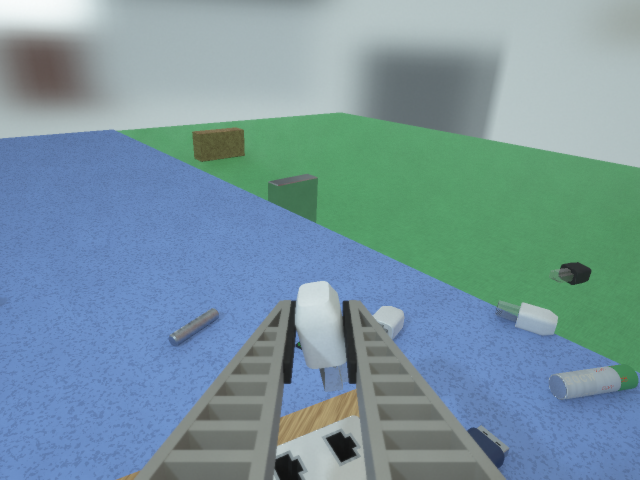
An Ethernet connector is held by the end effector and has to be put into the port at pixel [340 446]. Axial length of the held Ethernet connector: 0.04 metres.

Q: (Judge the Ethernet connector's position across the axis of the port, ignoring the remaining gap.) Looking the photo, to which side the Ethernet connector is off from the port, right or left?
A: Left
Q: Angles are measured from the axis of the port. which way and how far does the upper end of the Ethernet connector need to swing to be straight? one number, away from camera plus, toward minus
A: +6°
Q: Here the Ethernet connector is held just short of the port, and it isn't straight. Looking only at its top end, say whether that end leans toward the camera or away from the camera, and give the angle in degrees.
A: Toward the camera, 6°
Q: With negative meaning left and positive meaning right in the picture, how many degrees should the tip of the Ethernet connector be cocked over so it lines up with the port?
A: -12°
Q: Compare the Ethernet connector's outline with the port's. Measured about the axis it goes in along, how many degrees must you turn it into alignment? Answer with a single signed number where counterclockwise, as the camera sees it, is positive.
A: +28 degrees
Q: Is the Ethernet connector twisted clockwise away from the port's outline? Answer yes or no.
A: Yes
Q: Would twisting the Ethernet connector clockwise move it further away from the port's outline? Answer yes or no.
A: Yes
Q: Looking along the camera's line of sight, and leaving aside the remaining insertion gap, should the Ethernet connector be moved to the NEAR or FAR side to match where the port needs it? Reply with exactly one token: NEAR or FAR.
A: NEAR
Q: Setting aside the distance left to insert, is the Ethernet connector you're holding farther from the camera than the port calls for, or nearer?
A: Farther
